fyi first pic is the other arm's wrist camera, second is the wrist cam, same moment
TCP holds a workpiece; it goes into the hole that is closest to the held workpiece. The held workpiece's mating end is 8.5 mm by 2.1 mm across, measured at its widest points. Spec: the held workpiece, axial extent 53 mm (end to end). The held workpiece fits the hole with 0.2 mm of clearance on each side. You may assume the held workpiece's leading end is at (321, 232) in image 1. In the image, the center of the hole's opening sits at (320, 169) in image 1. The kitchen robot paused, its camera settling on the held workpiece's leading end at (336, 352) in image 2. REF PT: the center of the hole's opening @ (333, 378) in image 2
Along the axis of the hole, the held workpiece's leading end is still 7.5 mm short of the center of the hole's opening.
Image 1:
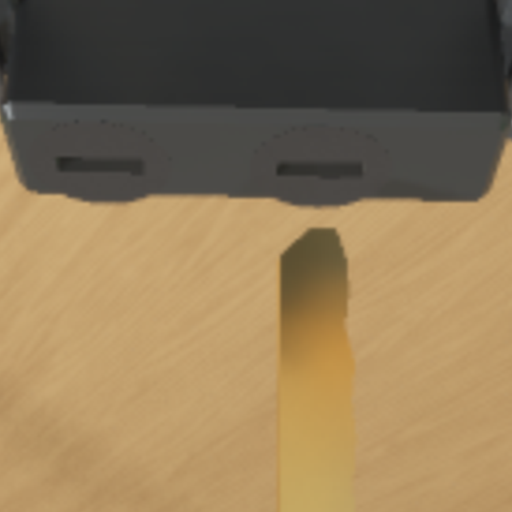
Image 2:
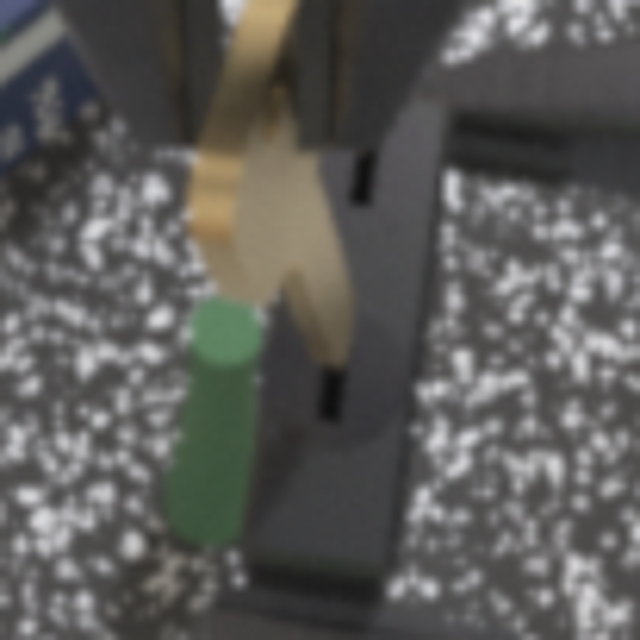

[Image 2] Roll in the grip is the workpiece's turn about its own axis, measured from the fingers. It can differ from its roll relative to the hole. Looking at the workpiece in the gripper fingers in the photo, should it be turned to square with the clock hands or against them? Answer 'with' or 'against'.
against
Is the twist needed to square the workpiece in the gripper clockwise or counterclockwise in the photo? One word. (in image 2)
counterclockwise
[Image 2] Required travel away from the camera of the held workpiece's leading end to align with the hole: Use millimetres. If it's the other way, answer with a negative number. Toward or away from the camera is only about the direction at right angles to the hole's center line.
-0.1
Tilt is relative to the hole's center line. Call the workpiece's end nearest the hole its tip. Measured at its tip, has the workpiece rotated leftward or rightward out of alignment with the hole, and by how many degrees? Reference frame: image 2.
Rightward, 9°
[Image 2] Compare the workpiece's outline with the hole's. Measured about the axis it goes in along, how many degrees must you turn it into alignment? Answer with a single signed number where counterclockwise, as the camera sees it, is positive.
+7 degrees
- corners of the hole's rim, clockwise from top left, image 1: (277, 161), (365, 163), (362, 177), (277, 175)
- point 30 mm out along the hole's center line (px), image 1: (326, 453)
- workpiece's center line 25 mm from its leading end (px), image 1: (325, 492)
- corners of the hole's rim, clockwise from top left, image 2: (327, 333), (352, 336), (339, 424), (314, 420)
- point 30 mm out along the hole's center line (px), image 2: (344, 263)
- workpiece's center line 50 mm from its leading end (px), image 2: (249, 106)
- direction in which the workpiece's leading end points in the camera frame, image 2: [0.15, 0.36, 0.92]
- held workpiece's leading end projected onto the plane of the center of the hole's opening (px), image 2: (333, 377)
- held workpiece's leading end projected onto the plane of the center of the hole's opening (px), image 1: (320, 169)
